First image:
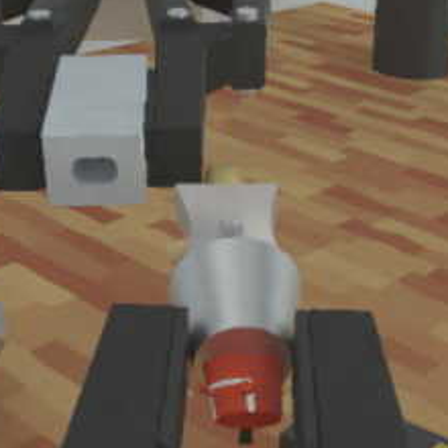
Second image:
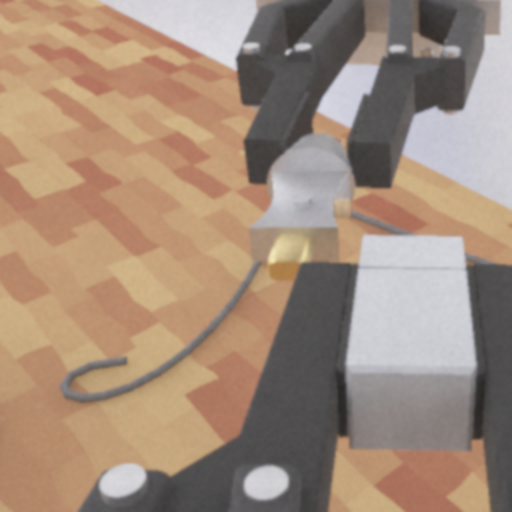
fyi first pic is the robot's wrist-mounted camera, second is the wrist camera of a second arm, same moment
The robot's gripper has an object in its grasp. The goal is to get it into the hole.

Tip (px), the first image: [223, 175]
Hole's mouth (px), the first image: [94, 170]
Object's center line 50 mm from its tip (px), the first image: [242, 359]
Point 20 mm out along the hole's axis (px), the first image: [86, 231]
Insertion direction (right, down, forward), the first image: [-0.07, -0.48, 0.87]
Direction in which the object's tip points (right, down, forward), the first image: [-0.07, -0.48, 0.87]
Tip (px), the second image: [286, 271]
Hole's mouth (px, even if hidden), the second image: [412, 270]
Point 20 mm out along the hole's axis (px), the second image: [412, 218]
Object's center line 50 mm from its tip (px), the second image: [319, 159]
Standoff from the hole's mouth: 0.9 mm
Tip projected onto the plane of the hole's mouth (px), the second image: [286, 274]
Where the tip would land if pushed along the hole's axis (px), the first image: [223, 173]
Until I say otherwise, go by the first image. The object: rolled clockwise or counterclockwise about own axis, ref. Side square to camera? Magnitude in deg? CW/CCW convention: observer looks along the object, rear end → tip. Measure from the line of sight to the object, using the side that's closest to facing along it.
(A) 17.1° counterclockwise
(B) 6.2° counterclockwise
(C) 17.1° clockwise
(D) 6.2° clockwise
D
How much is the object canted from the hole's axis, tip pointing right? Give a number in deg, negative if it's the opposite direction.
0.0
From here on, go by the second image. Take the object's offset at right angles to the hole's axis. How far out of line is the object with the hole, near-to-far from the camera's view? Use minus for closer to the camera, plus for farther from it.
+4.3 mm
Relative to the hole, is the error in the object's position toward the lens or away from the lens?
Away from the lens
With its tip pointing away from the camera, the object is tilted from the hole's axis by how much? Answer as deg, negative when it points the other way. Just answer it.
0.0
